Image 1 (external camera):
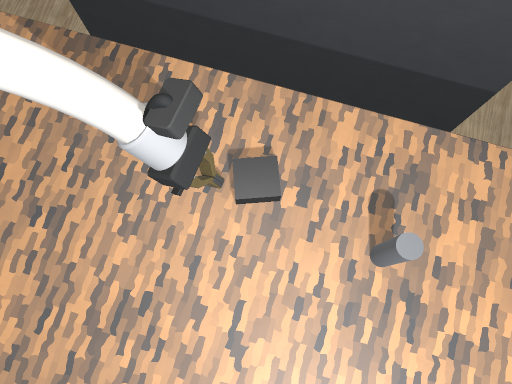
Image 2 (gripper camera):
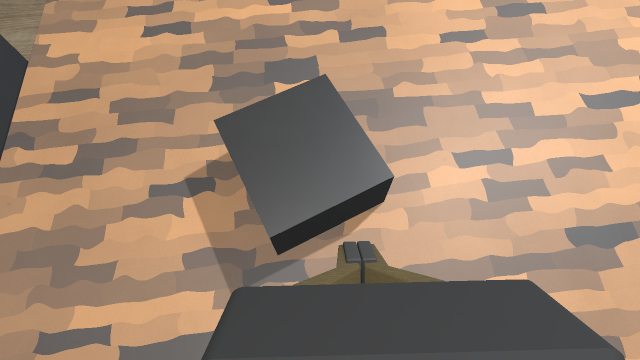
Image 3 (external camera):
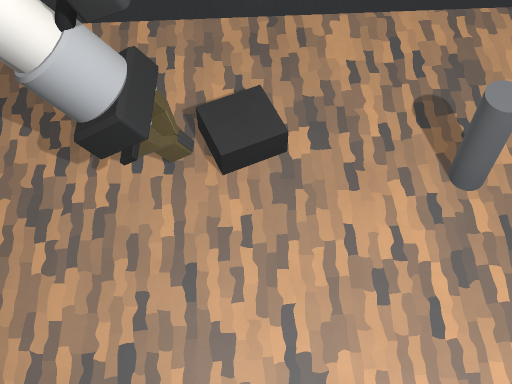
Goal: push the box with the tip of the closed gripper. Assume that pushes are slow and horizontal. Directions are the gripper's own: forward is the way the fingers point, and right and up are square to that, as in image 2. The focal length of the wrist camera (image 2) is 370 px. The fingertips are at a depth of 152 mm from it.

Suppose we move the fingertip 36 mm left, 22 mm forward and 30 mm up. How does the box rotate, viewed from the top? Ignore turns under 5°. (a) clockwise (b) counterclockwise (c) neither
a
